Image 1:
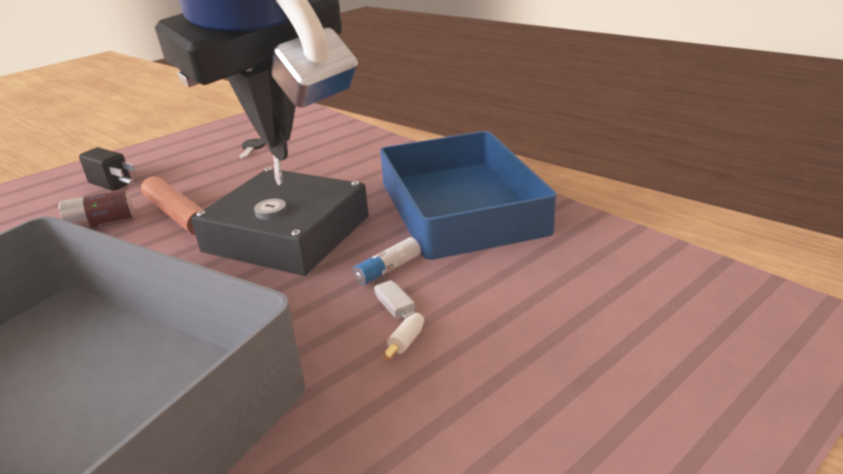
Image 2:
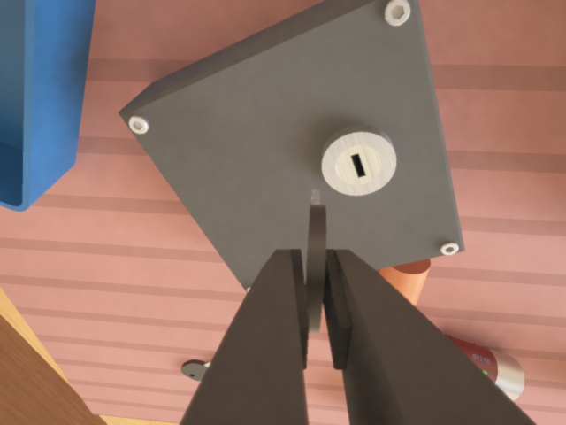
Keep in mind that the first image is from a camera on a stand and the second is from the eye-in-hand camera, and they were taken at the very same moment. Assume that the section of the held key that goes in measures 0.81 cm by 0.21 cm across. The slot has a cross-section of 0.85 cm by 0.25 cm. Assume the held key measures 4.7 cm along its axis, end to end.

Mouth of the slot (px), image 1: (270, 205)
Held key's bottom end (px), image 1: (279, 184)
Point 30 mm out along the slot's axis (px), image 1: (262, 168)
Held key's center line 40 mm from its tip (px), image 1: (276, 136)
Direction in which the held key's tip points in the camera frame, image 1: [-0.09, 0.77, 0.63]
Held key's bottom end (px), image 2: (315, 196)
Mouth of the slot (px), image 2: (358, 165)
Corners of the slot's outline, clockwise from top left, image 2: (350, 155), (358, 152), (366, 175), (358, 177)
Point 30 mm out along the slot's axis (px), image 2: (368, 229)
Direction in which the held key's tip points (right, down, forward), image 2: [0.11, -0.43, 0.90]
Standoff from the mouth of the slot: 11.5 mm
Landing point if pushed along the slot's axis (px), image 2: (316, 175)
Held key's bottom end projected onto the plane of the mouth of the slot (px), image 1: (282, 198)
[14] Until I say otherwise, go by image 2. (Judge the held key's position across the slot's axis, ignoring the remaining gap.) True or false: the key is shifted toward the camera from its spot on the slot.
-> False
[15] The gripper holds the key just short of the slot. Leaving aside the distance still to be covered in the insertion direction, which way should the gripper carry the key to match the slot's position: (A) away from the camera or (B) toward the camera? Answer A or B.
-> B
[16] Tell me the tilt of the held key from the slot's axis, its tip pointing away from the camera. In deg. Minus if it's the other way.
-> 12
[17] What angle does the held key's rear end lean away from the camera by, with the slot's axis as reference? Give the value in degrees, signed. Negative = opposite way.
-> -12
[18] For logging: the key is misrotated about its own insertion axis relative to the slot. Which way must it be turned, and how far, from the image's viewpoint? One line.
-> counterclockwise 24 degrees
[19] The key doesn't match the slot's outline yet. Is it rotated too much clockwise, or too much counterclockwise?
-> It's rotated too much clockwise.
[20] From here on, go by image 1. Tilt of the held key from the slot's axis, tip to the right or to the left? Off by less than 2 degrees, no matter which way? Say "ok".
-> Left
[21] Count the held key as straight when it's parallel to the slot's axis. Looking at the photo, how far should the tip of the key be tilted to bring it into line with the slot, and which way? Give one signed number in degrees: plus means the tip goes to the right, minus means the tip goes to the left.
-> 5°
